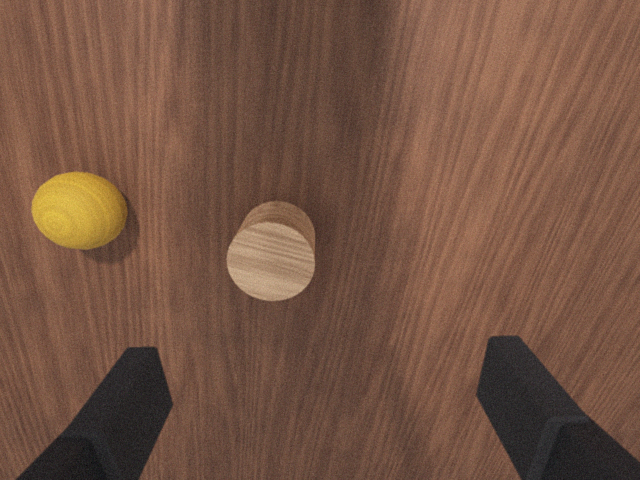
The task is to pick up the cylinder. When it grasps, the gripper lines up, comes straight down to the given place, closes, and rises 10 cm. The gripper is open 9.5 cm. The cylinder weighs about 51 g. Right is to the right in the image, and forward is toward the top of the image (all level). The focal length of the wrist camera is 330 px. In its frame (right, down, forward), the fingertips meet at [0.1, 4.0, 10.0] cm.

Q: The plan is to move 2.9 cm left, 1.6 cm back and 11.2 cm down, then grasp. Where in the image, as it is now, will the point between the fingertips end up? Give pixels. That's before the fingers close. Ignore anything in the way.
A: [273, 255]

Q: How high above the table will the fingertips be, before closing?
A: 2.5 cm

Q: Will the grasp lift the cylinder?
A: Yes

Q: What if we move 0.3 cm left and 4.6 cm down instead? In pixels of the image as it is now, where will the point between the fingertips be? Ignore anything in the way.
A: [313, 290]

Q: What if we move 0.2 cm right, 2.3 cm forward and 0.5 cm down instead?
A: [329, 298]

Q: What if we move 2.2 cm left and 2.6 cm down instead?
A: [262, 319]

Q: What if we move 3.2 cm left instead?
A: [218, 372]

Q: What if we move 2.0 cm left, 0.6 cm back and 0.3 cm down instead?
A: [259, 380]

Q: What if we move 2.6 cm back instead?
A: [323, 430]

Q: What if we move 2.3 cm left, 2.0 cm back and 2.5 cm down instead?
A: [265, 362]
